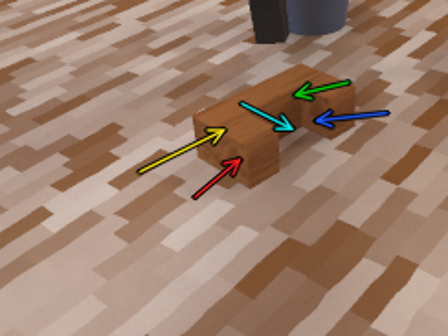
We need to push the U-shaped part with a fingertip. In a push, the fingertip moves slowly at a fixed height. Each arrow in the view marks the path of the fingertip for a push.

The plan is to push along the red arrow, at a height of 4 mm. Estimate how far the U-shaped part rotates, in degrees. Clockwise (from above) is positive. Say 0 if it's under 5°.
0
